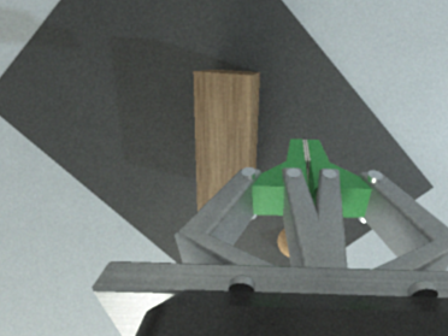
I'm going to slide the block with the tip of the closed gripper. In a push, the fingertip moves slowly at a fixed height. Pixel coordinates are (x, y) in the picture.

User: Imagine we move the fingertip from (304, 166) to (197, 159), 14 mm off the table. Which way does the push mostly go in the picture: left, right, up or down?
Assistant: left

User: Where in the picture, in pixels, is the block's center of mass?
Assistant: (230, 140)

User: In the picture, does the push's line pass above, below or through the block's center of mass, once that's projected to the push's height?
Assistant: Below it

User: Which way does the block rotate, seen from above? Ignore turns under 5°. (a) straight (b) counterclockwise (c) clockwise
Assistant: c
